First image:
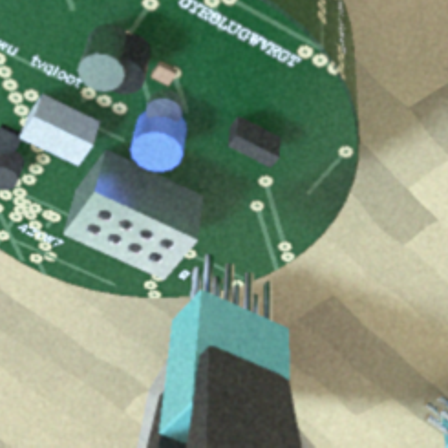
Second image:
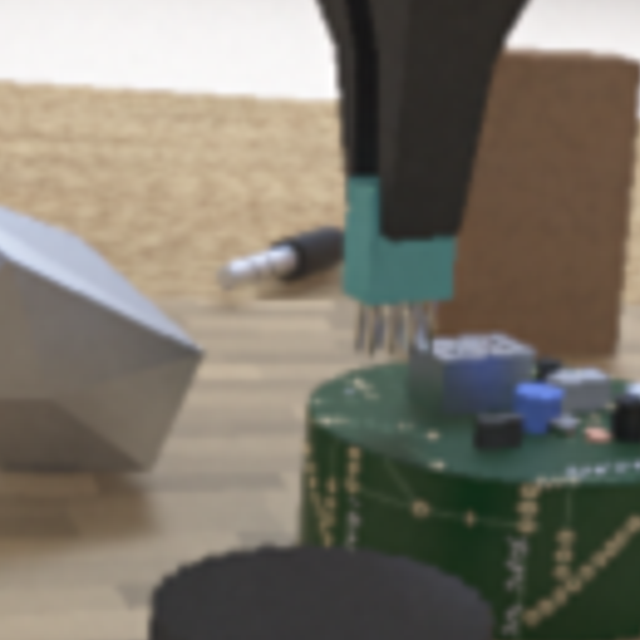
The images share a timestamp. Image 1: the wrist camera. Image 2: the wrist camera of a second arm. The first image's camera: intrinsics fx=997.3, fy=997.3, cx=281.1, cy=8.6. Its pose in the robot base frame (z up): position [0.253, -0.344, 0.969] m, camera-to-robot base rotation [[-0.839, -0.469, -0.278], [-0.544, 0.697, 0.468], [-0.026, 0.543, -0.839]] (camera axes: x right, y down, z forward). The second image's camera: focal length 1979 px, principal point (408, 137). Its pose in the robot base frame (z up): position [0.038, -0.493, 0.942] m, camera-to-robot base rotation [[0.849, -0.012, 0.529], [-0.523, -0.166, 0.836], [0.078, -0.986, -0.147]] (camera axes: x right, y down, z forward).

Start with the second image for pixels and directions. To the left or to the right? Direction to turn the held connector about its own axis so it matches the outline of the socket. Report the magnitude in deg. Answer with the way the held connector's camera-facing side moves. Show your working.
Across its leading end, its midline runs from (361, 353) to (426, 346)
Matched to the socket, that would run from (362, 353) to (426, 346)
So it's rolled about 1° to the left
So: Right, 1°
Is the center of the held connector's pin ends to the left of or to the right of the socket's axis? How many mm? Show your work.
Leading end at (394, 350), socket at (472, 346)
Gap along the axis ≈ 1.3 mm
Pushed straight in, it lands at (393, 358)
Its miss has a component of 77.7 px to the left
Scale that way ≈ 6.34 px/mm
Offset = 77.7 / 6.34 = 12.3 mm
So: Left, 12.3 mm
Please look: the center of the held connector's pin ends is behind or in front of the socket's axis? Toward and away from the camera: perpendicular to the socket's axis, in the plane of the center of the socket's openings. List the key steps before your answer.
The second image: leading end at (394, 350), socket at (472, 346)
The first image: leading end at (233, 277), socket at (130, 237)
Let g be the gap along the axis, d the offset away from the second image's camera, and s the offset to the right in the second image
s ≈ -12.3 mm
In the second image it looks -1.6 mm out along the axis: 0.97 g + 0.25 d = -1.6
In the first image it looks 16.4 mm across the axis (right is positive): -0.8 d - 0.59 s = 16.4
Solving: g = 1.3 mm, d = -11.4 mm
So: In front
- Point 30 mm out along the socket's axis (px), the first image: (93, 414)
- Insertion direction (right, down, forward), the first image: [0.03, -0.54, 0.84]
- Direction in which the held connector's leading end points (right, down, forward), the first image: [0.00, -0.56, 0.83]
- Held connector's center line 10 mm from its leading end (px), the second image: (397, 287)
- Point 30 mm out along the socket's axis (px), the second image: (488, 163)
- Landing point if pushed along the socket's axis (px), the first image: (233, 270)
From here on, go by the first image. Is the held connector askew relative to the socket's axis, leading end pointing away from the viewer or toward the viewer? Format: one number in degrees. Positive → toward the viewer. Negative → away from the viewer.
1
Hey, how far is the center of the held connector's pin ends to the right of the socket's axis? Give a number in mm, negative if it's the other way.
16.2
